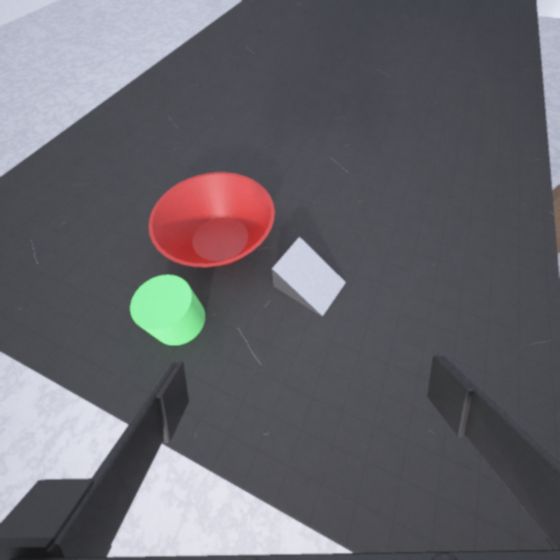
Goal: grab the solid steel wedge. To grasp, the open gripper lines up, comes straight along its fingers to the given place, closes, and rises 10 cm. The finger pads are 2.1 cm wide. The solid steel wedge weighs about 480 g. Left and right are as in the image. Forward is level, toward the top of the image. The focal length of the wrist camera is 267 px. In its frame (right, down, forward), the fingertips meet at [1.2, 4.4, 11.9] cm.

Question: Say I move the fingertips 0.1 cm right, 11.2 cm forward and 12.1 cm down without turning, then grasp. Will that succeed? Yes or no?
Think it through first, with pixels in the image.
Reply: Open fingertips: [244, 287] and [347, 285]
Their height above the table: 1.5 cm
Way in: clear.
The fingers overlap it by 1.1 cm from their tips.
They meet a corner or a slope.
That's too steep for friction to hold.
Answer: No

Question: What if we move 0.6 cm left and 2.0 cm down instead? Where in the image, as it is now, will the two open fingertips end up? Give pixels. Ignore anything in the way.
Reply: [187, 387] and [399, 383]

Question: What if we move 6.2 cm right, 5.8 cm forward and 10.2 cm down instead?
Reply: [305, 330] and [428, 327]
